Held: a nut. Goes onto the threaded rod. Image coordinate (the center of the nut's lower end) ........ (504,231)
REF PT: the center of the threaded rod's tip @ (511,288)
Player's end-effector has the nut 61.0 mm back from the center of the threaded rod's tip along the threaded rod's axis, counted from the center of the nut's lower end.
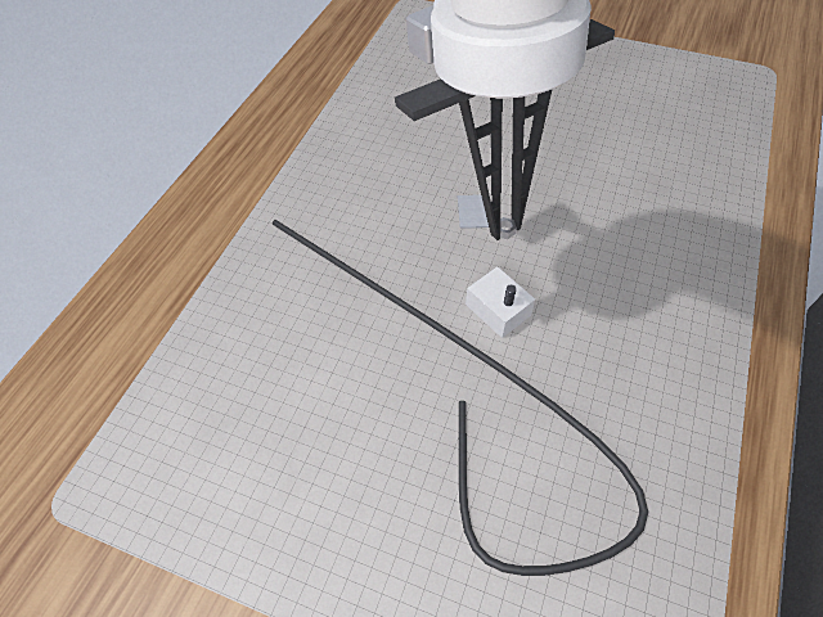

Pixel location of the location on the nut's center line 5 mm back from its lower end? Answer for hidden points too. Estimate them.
(505,226)

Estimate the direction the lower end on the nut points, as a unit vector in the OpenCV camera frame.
[0.02, 0.55, 0.83]

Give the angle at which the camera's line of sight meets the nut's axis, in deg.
42 degrees

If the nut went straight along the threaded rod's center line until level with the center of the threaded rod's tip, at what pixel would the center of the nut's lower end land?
(496,284)

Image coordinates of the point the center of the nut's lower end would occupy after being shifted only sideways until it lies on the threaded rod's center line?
(522,235)

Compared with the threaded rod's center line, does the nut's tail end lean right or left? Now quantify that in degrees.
Unclear from this view: probably between 16 degrees left and 12 degrees right. A closer look or another angle would help.

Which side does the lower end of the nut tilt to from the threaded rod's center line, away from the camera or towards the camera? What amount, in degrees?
Hard to tell from this view: probably between 21 degrees towards and 7 degrees away. A closer look or another angle would help.

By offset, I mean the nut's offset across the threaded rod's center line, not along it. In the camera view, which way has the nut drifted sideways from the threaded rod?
To the left

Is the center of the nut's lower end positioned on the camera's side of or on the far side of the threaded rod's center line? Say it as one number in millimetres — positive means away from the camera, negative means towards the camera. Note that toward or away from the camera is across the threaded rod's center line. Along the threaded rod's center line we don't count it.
1.2

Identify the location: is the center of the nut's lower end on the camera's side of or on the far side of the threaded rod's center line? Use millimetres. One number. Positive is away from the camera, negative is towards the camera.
1.2
